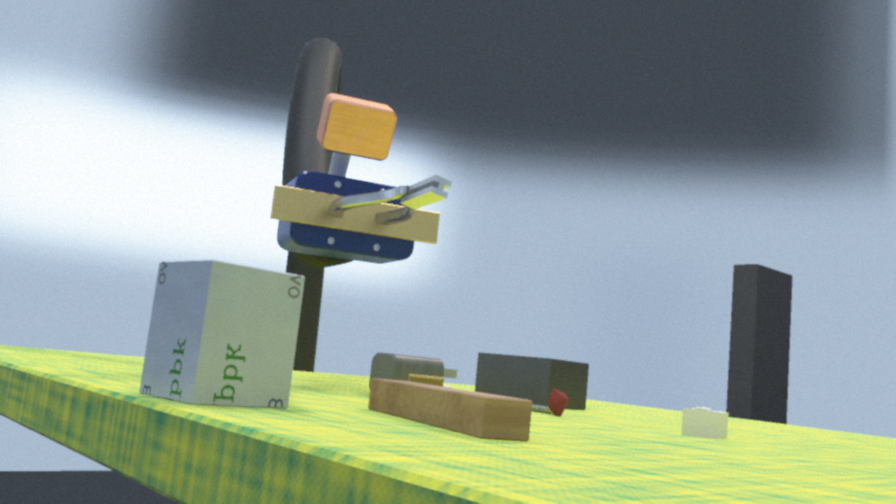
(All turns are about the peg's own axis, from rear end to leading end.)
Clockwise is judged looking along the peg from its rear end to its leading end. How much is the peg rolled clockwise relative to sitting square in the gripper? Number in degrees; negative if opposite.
-13
